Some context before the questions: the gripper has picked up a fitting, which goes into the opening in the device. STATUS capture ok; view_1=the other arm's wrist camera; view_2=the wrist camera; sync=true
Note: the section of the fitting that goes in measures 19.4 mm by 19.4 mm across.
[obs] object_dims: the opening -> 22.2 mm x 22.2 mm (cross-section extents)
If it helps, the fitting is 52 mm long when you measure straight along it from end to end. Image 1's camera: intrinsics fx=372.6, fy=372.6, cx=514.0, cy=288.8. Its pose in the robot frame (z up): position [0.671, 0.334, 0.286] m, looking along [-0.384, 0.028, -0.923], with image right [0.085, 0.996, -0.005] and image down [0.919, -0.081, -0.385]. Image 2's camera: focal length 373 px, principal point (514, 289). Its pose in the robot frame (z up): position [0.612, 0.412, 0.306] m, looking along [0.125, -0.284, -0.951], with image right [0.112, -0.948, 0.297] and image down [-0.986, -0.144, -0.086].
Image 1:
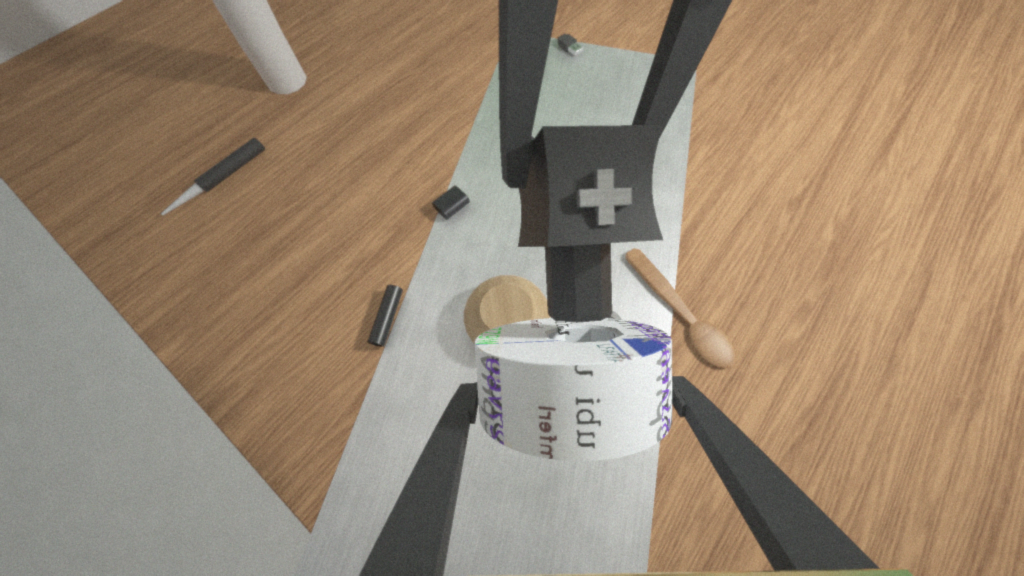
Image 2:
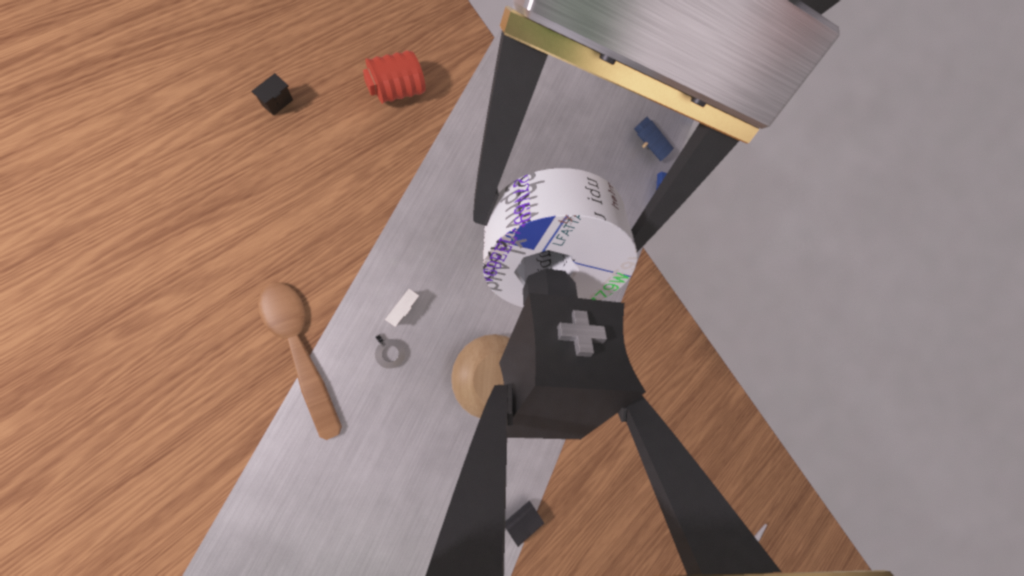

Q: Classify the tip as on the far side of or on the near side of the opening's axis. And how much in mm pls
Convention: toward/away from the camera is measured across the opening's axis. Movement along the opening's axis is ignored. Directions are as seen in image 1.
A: Far side, 0.6 mm
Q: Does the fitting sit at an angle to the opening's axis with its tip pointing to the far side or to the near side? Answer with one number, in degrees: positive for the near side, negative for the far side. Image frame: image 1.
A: -1
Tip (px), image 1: (579, 316)
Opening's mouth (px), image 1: (582, 332)
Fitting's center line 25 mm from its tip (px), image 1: (576, 239)
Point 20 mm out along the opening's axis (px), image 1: (580, 271)
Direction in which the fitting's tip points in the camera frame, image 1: [0.05, 0.99, 0.12]
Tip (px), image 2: (548, 283)
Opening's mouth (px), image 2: (546, 271)
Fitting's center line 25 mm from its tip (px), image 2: (554, 340)
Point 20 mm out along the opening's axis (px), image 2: (550, 314)
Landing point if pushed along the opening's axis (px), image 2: (547, 272)
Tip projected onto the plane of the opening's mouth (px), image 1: (579, 332)
